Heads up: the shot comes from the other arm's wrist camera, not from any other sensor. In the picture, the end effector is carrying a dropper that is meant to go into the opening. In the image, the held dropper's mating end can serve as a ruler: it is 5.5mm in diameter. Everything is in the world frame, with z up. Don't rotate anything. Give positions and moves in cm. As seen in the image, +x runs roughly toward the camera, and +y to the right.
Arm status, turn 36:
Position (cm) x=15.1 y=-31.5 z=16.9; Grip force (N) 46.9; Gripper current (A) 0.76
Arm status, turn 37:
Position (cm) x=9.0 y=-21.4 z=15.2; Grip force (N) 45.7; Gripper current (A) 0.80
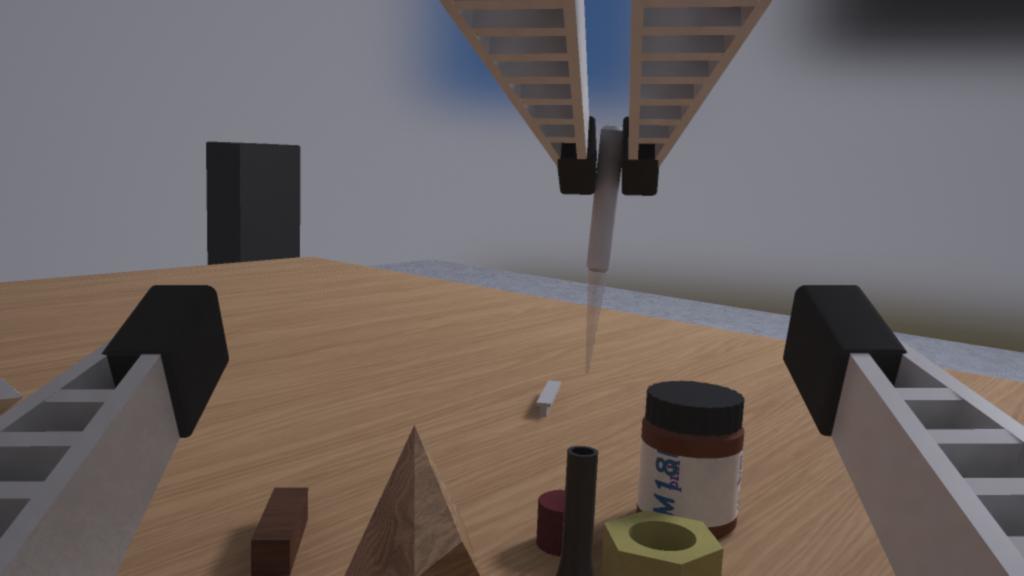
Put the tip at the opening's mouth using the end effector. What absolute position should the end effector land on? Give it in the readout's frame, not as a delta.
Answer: x=8.7 y=-21.4 z=12.8
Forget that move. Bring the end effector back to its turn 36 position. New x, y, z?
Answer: x=15.1 y=-31.5 z=16.9
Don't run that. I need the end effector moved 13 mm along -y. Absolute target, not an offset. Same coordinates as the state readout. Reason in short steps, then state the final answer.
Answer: Now at x=9.0 y=-21.4 z=15.2
Move by x=0.0 y=-1.3 z=0.0
x: 9.0 + 0.0 = 9.0
y: -21.4 - 1.3 = -22.7
z: 15.2 + 0.0 = 15.2
Answer: x=9.0 y=-22.7 z=15.2
